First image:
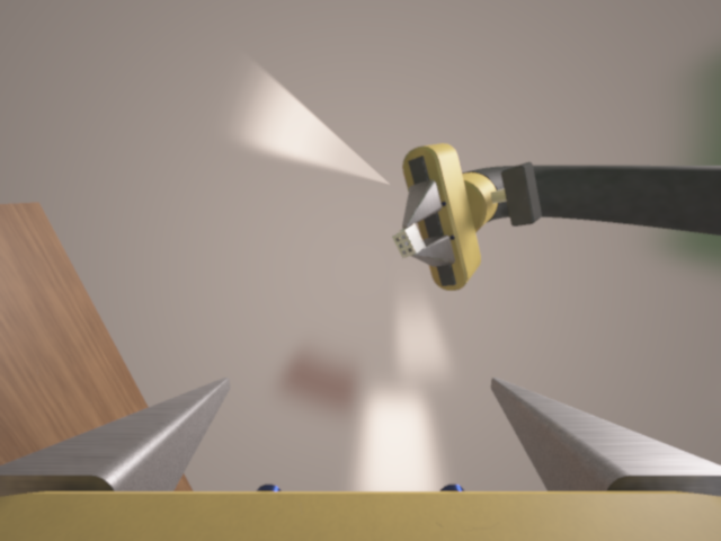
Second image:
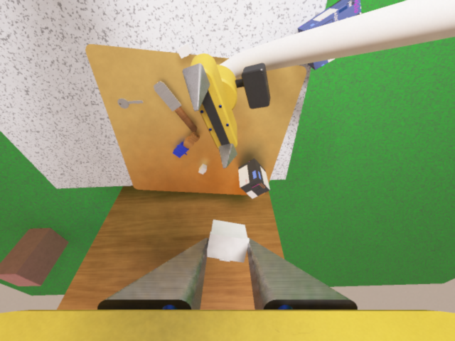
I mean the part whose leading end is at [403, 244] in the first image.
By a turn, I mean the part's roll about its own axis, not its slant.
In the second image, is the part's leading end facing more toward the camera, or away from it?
away
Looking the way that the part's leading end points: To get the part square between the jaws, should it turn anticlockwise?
yes
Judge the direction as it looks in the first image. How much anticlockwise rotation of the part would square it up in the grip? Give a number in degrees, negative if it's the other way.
-11
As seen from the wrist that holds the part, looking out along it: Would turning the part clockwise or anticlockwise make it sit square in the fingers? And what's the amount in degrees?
11° anticlockwise
